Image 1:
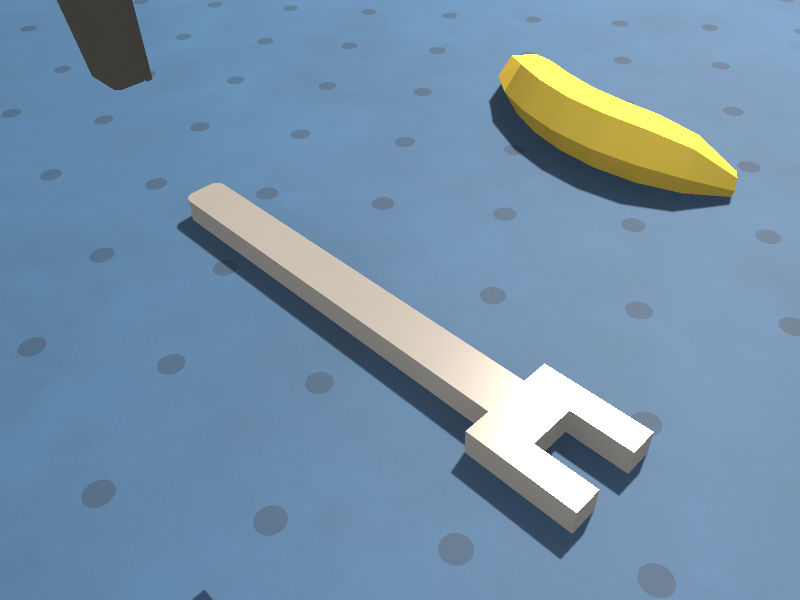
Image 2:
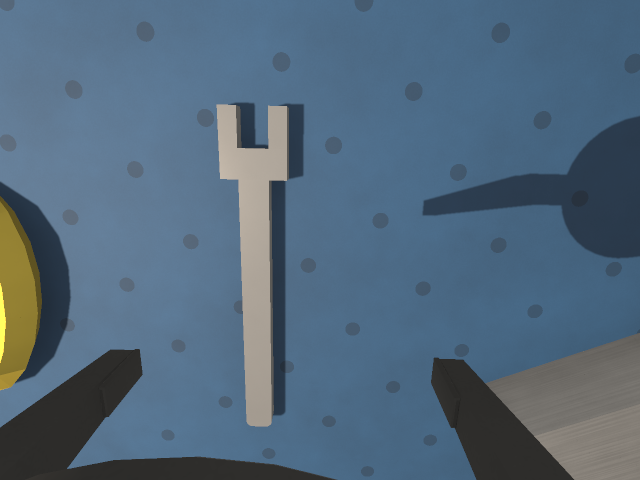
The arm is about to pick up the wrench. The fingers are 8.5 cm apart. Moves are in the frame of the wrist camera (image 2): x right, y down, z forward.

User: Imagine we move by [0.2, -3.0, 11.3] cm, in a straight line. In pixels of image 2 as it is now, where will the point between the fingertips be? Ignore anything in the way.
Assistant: [307, 251]

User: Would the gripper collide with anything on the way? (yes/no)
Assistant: no
